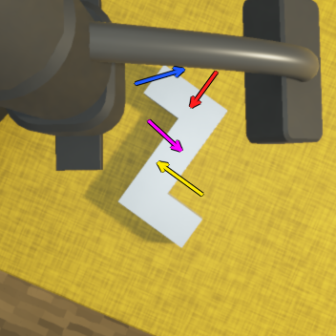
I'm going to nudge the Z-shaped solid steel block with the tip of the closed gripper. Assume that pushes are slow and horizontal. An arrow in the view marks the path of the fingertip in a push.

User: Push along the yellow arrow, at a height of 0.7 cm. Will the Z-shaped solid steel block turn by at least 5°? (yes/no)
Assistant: yes
